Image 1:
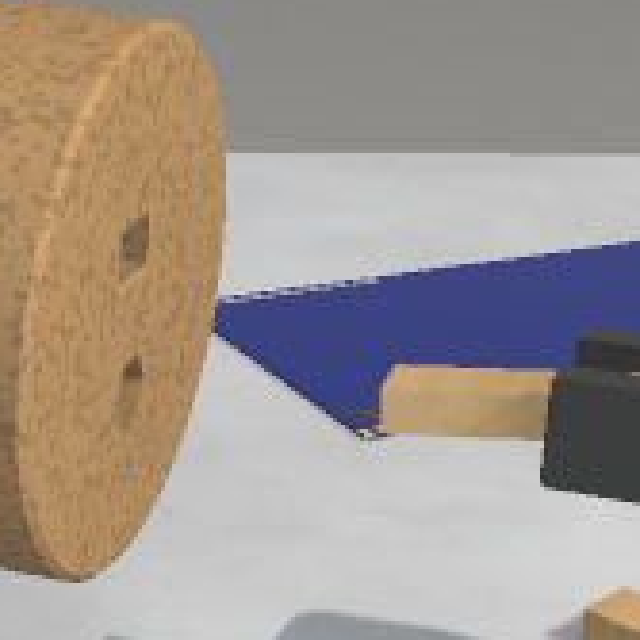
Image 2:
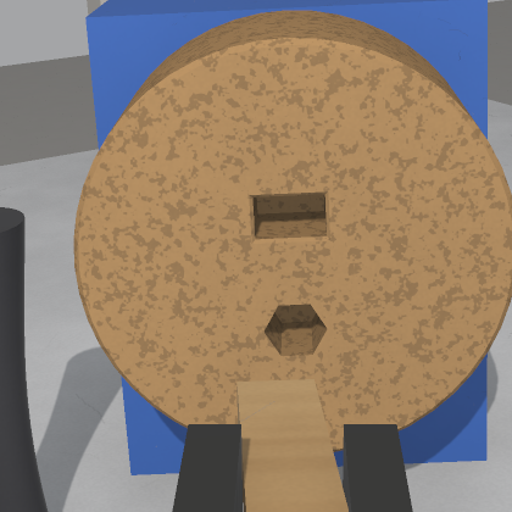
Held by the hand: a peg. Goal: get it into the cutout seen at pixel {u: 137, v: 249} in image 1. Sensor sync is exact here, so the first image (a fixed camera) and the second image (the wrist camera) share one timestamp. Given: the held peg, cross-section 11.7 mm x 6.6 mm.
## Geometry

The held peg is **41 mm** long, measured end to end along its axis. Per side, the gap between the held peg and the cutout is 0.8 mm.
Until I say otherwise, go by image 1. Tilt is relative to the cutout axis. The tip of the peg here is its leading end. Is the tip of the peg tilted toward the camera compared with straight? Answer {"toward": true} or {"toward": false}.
{"toward": true}
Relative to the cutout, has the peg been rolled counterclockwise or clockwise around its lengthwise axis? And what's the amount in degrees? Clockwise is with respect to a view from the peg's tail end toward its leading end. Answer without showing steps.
Clockwise, 3°
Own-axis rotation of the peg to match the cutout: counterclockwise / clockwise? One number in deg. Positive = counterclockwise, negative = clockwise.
3
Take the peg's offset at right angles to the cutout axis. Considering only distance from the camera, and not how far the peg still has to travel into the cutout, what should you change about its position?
Move it closer to the camera
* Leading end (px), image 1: x=388, y=398
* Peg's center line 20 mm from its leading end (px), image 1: x=525, y=404
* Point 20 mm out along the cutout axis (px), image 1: x=267, y=271
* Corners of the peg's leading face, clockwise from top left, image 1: x=395, y=364, x=396, y=407, x=381, y=433, x=380, y=389
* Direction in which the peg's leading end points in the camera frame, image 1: [-0.99, -0.03, 0.15]
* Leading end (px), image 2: x=275, y=401
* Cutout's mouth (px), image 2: x=289, y=218
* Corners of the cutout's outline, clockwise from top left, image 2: x=252, y=198, x=325, y=195, x=326, y=237, x=255, y=240
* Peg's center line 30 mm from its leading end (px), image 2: x=291, y=496
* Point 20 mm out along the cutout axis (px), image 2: x=289, y=257
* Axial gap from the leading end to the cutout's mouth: 40 mm
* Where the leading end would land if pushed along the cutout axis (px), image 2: x=279, y=295
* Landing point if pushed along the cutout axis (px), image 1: x=125, y=353
